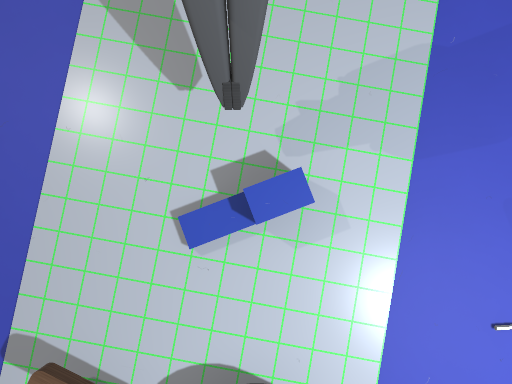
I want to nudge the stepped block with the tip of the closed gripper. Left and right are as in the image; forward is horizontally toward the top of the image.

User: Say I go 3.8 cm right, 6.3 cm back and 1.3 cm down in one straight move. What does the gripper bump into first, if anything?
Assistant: The stepped block
